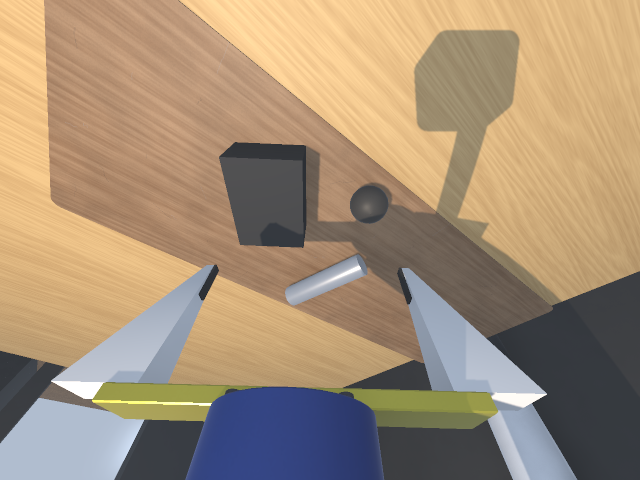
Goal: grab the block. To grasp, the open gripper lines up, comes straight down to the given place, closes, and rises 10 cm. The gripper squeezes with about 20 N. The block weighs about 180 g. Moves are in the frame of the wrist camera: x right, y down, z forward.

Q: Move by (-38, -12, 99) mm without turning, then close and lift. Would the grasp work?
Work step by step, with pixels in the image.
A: Open fingertips: (224, 244) and (327, 245)
Their height above the table: 26 mm
Way in: clear.
Between the pads: nothing. They close 4 mm to the side of it.
Answer: No

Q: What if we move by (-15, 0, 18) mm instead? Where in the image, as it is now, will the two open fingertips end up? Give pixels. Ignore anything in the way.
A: (207, 264) and (365, 266)

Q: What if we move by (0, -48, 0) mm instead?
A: (218, 187) and (397, 189)
